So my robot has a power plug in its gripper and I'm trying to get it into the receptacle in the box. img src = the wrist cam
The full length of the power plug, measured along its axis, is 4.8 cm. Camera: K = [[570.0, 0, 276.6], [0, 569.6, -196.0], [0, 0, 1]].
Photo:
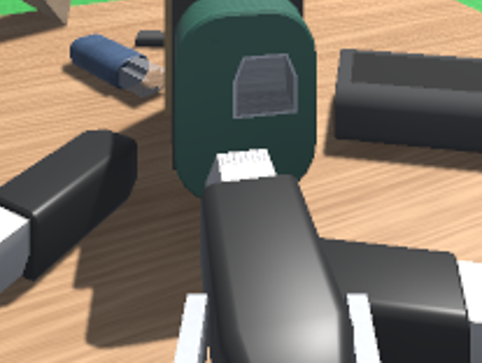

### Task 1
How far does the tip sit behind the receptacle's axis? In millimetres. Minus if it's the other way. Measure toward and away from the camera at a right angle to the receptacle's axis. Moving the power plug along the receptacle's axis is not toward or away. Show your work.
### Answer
Tip at (241, 183), receptacle at (265, 85)
Gap along the axis ≈ 24.7 mm
Pushed straight in, it lands at (228, 119)
Its miss has a component of 18.8 px away from the viewer
Scale that way ≈ 3.89 px/mm
Offset = 18.8 / 3.89 = 4.8 mm
=> 4.8
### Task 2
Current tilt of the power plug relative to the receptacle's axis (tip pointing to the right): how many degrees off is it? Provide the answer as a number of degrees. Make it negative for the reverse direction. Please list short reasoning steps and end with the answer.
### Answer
Tip at (241, 183)
30 mm back along its center line: (270, 307)
If it were straight, that would be at (266, 307)
The difference has a component of 4.3 px to the right
At about 6.7 px/mm, that's 4.3 / 6.7 = 0.6 mm
Its back end leans asin(0.6 / 30) = 1° that way, so its tip points to the left
=> -1
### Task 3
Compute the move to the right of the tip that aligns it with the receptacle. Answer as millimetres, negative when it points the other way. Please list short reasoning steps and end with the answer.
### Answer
Tip at (241, 183), receptacle at (265, 85)
Gap along the axis ≈ 24.7 mm
Pushed straight in, it lands at (228, 119)
Its miss has a component of 44.7 px to the left
Scale that way ≈ 4.07 px/mm
Offset = 44.7 / 4.07 = 11.0 mm
=> 11.0
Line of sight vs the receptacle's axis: 28°
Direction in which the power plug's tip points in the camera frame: [-0.21, 0.01, 0.98]
